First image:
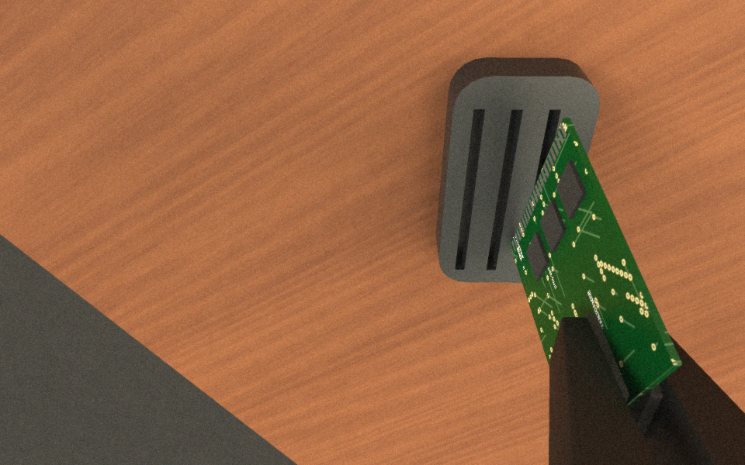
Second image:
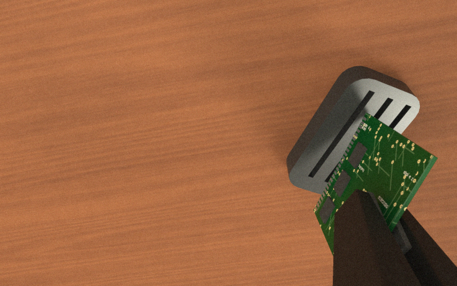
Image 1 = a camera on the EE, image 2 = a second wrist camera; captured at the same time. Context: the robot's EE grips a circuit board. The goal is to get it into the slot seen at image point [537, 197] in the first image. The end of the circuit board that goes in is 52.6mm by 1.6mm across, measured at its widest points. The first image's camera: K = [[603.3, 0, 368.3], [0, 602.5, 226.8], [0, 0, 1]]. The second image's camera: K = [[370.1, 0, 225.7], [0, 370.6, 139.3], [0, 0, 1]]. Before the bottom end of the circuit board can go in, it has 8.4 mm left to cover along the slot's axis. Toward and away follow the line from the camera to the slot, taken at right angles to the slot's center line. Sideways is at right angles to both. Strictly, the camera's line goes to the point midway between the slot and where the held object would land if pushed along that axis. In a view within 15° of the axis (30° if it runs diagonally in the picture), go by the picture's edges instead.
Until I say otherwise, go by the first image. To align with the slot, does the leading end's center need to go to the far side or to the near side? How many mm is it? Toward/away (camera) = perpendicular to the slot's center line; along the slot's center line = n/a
Far side, 8.9 mm
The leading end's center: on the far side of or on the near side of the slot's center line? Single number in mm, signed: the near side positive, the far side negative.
8.9
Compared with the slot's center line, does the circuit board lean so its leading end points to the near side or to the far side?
Near side
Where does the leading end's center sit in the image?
(535, 189)
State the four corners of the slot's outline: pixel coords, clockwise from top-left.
(549, 109), (561, 109), (527, 270), (517, 270)
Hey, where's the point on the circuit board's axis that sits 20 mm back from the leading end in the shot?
(559, 253)
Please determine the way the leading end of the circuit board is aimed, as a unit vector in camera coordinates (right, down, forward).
[-0.14, -0.81, 0.56]
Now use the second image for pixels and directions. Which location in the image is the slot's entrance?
(338, 137)
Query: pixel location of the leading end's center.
(340, 163)
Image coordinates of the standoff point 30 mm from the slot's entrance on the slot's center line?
(355, 181)
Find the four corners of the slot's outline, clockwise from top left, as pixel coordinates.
(369, 90), (375, 92), (312, 177), (307, 176)
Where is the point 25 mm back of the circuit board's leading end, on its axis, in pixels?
(356, 185)
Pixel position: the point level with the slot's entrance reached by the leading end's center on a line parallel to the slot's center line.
(335, 152)
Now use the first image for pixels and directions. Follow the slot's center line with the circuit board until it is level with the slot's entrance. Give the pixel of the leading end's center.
(529, 172)
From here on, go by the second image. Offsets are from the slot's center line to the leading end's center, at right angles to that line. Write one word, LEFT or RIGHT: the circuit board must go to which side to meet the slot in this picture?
RIGHT
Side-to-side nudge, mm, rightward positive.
3.6 mm
